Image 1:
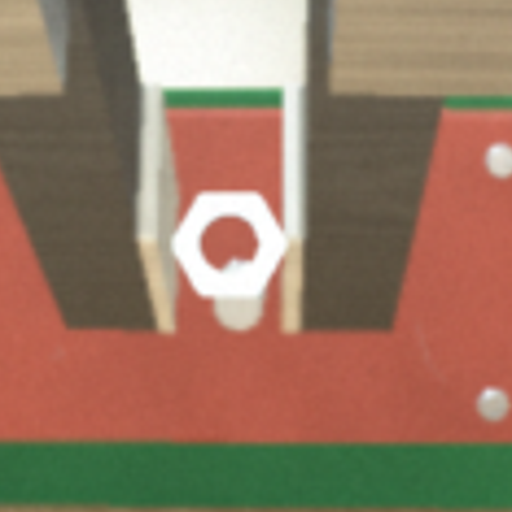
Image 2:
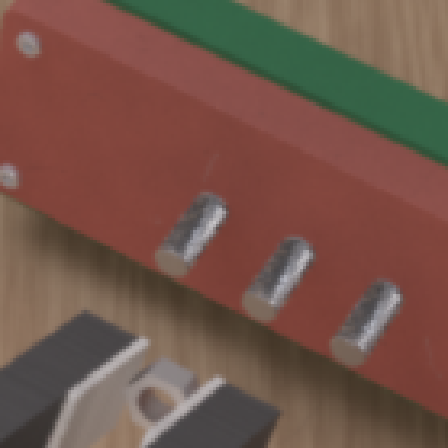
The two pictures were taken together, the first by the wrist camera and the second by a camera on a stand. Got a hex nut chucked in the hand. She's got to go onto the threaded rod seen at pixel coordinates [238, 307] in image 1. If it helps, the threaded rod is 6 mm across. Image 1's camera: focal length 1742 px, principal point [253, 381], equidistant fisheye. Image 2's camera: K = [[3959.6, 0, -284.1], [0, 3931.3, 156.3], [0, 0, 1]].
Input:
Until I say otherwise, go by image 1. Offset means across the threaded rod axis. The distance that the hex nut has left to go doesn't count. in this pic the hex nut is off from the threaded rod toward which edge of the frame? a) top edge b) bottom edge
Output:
a
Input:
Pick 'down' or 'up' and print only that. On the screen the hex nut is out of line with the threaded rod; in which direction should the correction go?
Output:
down
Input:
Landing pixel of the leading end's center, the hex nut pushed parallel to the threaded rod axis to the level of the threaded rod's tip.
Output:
[237, 196]
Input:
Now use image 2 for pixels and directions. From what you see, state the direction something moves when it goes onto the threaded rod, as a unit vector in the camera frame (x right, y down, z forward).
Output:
[0.54, -0.63, 0.56]
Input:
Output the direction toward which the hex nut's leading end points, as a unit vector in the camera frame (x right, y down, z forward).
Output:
[0.51, -0.46, 0.73]
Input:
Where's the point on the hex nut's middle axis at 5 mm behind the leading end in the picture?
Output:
[157, 406]
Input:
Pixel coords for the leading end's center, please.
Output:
[172, 388]
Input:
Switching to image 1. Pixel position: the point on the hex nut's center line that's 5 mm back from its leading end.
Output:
[229, 244]
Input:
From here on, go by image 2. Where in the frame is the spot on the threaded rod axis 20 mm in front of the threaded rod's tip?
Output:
[195, 394]
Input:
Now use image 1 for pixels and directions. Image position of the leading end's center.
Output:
[230, 246]
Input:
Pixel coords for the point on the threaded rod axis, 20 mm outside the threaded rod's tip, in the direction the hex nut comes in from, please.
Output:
[233, 348]
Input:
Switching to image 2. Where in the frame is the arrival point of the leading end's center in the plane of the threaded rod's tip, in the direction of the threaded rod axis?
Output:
[270, 252]
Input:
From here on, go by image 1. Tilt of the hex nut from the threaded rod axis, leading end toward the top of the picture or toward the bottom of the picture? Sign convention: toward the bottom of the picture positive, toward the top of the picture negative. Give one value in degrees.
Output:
14.0
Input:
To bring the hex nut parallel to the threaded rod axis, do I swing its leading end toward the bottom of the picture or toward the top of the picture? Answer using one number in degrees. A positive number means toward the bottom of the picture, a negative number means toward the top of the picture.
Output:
-14.0
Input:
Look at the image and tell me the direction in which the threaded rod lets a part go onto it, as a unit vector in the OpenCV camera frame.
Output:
[0.02, -0.27, 0.96]
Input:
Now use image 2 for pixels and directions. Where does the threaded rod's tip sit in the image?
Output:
[257, 307]
